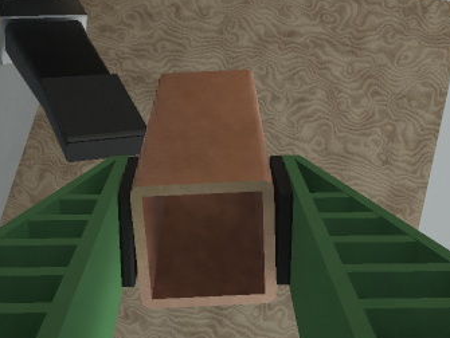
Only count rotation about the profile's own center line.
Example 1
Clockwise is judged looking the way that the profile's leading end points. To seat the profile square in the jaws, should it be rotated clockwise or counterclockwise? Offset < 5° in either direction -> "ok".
ok
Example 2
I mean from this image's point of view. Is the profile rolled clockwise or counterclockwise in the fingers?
counterclockwise
